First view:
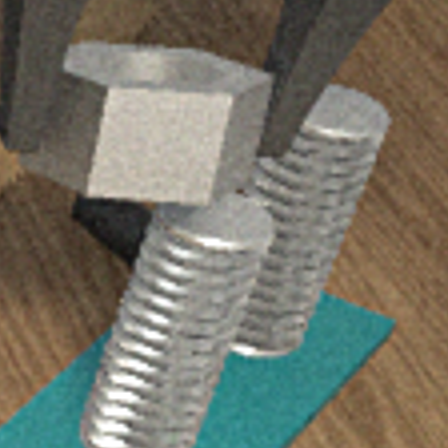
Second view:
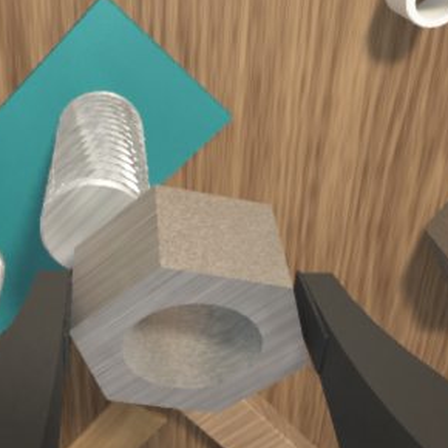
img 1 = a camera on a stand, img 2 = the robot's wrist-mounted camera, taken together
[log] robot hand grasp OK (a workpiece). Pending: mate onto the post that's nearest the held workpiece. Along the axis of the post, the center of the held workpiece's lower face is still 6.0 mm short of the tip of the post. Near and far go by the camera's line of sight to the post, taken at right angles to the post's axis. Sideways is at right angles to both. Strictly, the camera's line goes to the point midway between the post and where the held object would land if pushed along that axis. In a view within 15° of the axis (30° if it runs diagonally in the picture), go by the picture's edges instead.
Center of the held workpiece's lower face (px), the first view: [132, 174]
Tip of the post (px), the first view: [216, 213]
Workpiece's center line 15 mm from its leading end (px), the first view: [149, 96]
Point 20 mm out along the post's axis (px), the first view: [249, 120]
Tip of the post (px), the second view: [96, 231]
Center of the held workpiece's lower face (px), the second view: [183, 264]
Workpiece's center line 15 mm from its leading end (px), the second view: [189, 324]
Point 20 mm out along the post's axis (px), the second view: [93, 288]
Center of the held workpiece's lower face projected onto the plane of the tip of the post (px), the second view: [180, 248]
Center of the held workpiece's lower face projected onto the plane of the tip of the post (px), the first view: [123, 201]
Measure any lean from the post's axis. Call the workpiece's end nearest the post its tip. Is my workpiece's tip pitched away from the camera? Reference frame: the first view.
No.
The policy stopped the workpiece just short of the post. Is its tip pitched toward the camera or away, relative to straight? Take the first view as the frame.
Its tip is pitched toward the camera.
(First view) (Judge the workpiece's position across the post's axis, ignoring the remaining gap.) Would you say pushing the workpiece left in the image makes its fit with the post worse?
Yes
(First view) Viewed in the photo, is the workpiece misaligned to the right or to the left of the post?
Left
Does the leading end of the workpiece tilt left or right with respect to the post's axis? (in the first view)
Right
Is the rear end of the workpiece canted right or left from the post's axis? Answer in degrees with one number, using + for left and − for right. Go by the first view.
6
